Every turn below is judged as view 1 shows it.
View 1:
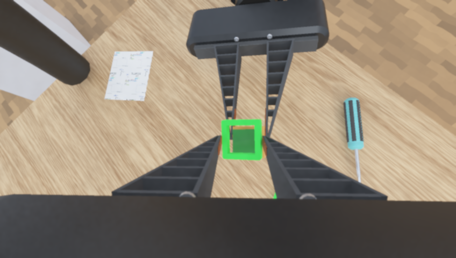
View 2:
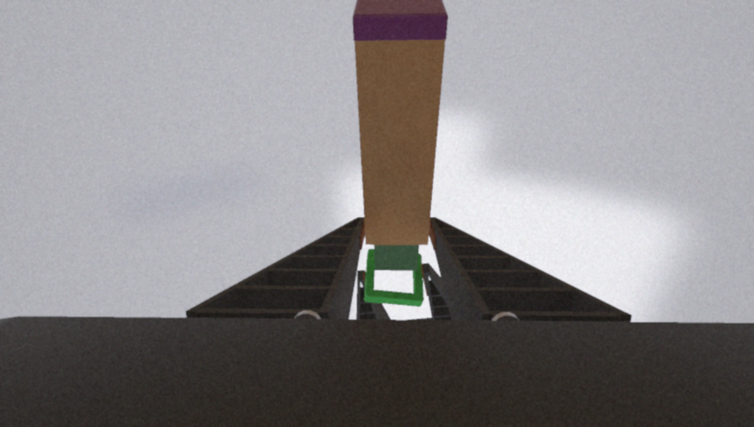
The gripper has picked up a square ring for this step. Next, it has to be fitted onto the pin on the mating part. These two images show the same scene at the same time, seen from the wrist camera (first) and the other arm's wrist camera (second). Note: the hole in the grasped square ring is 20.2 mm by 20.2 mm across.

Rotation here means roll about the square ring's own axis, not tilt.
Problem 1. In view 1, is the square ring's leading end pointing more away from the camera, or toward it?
Away
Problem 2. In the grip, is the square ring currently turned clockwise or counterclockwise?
Counterclockwise
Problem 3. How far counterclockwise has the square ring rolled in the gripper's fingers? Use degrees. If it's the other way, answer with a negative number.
2
